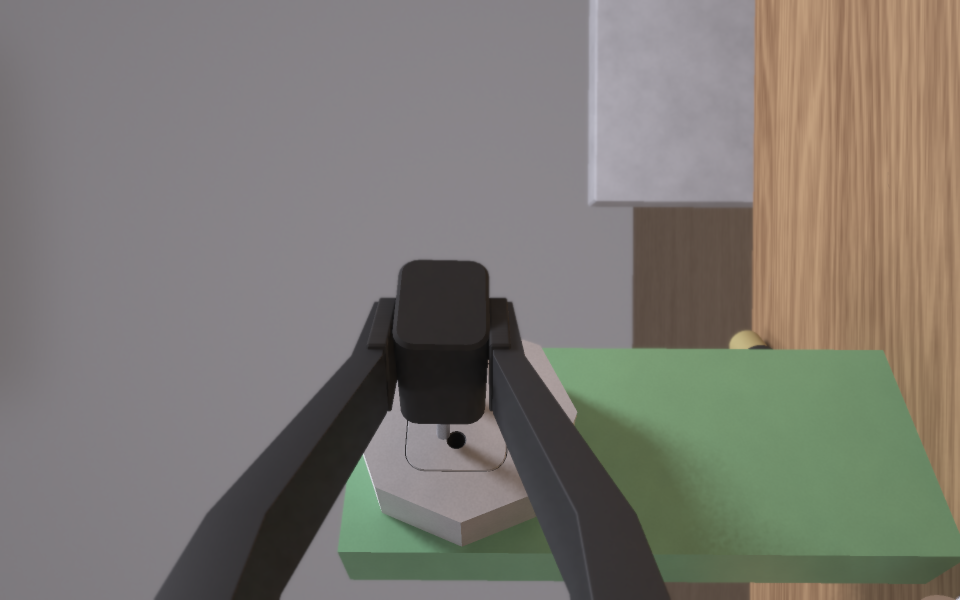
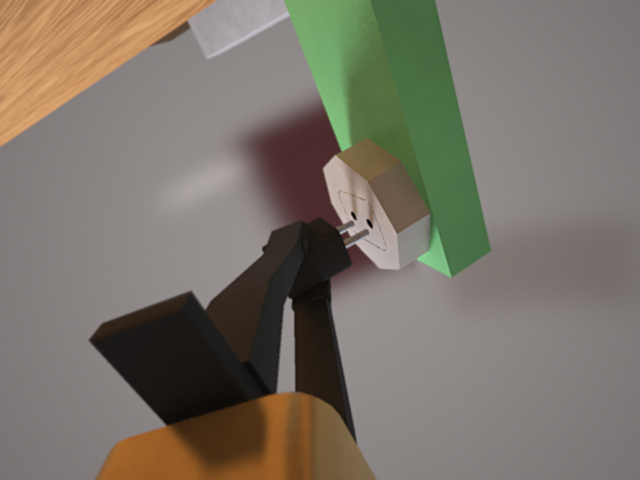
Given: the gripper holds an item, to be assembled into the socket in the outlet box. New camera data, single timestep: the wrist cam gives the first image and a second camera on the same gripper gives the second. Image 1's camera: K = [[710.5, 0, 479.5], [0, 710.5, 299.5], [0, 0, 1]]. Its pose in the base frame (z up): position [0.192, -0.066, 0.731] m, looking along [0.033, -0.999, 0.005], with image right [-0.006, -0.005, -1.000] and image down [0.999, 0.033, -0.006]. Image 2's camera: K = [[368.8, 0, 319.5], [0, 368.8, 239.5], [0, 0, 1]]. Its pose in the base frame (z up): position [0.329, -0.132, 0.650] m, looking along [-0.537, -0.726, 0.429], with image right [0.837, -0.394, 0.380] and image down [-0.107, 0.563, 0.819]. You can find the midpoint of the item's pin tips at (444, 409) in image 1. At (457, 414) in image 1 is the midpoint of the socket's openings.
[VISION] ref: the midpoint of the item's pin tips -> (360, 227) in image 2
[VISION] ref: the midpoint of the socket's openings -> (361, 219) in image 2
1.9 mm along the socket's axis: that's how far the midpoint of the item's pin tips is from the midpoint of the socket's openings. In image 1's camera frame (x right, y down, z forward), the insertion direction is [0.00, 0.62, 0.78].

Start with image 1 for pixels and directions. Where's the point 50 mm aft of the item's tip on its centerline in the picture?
(442, 312)

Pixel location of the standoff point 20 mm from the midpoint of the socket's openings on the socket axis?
(455, 382)

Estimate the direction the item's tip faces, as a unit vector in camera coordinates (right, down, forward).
[-0.03, 0.65, 0.76]

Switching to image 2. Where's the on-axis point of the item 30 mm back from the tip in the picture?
(315, 251)

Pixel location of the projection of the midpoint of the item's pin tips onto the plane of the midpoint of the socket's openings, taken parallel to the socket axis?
(363, 225)

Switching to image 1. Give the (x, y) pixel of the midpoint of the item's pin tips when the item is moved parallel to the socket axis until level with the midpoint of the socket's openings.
(444, 412)

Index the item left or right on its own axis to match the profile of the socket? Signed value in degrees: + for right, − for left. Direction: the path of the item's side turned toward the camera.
-0.4

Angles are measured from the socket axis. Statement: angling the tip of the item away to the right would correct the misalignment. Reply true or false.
true

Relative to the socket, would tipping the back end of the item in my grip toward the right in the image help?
No

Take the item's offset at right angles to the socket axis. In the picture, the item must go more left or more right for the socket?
More right

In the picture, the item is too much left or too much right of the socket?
Too much left

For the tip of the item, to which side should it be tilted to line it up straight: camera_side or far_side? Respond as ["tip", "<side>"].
["tip", "far_side"]

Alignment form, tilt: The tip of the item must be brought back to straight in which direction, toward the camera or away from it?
The tip must be brought back 2.2° away from the camera.

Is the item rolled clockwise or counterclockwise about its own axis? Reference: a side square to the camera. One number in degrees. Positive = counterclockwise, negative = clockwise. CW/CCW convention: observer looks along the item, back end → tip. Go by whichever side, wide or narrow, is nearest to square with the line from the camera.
-2.6
